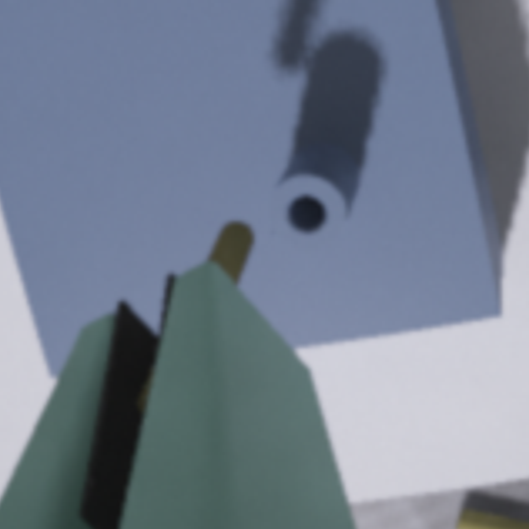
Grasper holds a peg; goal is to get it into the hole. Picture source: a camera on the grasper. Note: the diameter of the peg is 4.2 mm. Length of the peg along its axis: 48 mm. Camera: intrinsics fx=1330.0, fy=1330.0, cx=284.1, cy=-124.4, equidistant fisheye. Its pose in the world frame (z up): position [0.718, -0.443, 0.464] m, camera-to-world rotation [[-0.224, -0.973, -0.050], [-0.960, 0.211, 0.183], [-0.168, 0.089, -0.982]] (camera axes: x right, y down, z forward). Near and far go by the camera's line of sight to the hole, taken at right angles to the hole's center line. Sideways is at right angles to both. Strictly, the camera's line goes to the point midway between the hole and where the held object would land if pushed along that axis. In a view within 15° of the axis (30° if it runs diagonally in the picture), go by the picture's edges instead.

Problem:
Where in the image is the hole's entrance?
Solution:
(306, 213)
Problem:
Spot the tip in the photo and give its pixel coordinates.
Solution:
(237, 236)
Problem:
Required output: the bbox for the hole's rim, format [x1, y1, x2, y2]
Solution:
[288, 195, 325, 231]
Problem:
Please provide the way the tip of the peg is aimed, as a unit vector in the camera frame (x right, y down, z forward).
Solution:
[0.09, -0.04, 1.00]
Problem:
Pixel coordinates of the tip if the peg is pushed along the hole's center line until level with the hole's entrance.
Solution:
(241, 229)
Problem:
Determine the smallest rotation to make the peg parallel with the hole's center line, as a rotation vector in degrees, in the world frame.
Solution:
[-5, -2, 0]
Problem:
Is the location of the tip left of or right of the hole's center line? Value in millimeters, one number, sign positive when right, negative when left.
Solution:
-6
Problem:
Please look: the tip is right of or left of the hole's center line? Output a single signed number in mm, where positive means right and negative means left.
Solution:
-6
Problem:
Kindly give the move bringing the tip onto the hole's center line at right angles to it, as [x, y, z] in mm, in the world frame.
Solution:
[0.7, -8.1, 0.0]
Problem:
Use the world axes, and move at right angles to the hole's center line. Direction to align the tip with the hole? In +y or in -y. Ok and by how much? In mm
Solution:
-y, 8 mm
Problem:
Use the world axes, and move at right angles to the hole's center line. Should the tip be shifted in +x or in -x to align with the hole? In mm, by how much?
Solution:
+x, 1 mm
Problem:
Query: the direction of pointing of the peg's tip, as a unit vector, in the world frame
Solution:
[-0.04, 0.09, -1.00]
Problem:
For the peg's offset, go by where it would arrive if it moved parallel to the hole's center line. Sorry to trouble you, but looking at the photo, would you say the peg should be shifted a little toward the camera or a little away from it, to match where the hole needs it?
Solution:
toward
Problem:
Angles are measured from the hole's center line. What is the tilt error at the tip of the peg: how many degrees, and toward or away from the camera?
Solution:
4.7° away from the camera
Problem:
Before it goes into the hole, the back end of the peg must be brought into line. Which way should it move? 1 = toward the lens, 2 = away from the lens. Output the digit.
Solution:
2
